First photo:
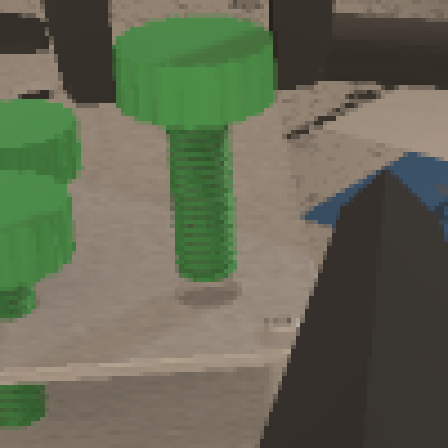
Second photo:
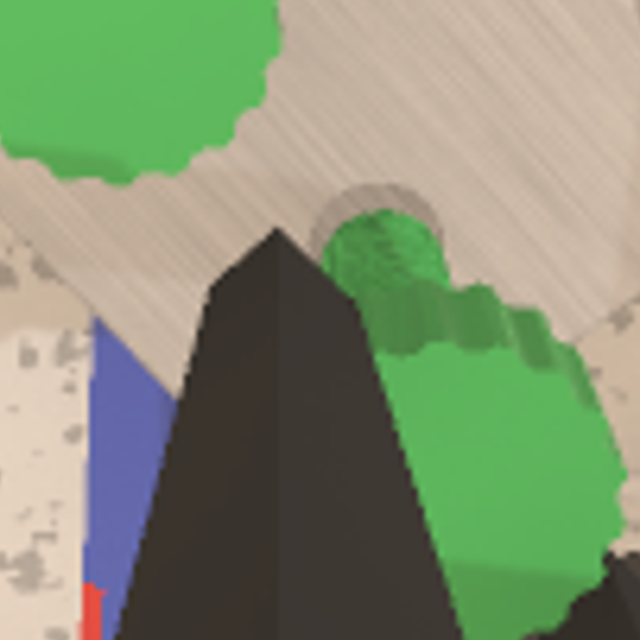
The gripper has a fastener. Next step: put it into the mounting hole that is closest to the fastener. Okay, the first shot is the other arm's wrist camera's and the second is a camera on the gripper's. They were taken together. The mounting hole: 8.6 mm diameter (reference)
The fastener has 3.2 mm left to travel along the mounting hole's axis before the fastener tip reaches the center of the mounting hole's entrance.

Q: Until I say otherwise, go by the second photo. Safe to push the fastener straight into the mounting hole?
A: Yes. It's lined up and straight, so push it straight in.

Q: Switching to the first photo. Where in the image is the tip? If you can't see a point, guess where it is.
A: (206, 269)

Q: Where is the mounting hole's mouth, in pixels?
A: (208, 291)

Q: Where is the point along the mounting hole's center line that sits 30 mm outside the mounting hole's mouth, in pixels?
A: (195, 70)

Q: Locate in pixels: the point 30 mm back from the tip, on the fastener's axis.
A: (193, 45)

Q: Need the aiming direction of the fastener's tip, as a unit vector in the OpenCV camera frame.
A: [0.03, 0.90, 0.43]

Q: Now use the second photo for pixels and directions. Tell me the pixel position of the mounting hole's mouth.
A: (375, 244)

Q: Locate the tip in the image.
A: (380, 265)

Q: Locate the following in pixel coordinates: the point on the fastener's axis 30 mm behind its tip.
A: (439, 502)

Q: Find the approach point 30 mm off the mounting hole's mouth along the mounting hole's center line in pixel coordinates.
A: (431, 472)

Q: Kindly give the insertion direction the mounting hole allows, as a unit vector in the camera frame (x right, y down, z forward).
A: [0.00, -0.41, 0.91]

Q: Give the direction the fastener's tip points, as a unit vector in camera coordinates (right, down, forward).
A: [0.00, -0.41, 0.91]

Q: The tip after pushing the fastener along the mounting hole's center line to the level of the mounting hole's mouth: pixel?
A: (375, 244)

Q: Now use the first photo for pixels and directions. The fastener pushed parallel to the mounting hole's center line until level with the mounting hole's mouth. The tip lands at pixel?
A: (208, 291)
